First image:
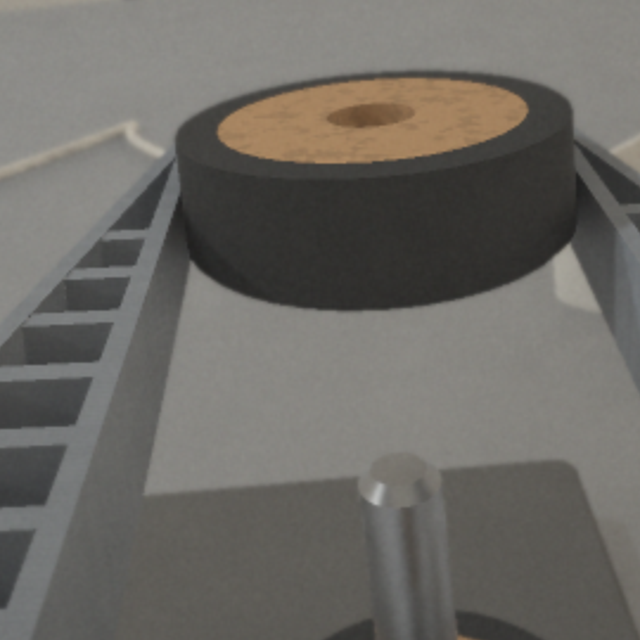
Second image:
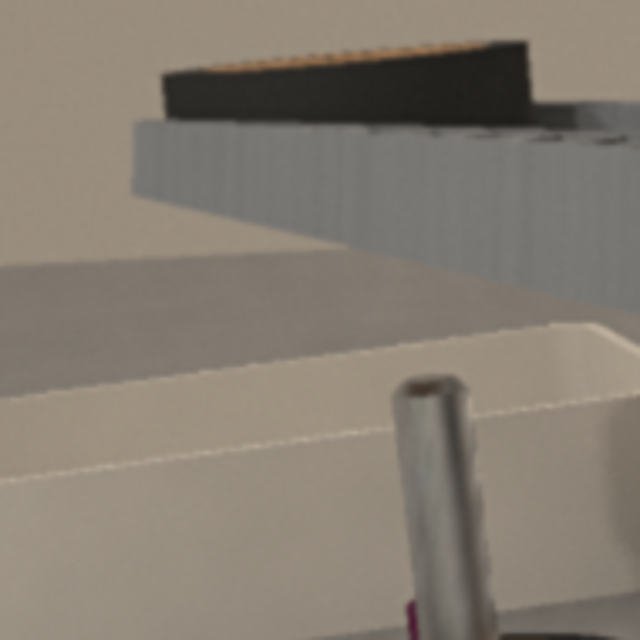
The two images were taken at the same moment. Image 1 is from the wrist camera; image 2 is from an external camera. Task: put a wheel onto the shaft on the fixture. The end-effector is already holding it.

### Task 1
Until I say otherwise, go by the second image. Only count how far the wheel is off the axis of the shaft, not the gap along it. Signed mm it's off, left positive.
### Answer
6 mm
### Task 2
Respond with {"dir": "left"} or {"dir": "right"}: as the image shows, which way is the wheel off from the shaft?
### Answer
{"dir": "left"}
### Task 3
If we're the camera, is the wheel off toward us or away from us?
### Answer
away from us
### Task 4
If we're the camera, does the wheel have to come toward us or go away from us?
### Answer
toward us
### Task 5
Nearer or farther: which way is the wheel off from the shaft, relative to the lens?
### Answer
Farther
